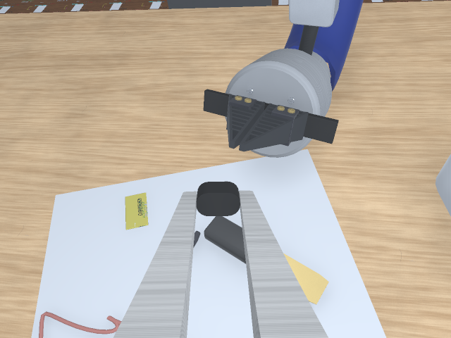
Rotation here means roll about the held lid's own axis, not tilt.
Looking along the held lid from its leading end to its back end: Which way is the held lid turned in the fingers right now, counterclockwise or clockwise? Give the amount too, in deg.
0 degrees
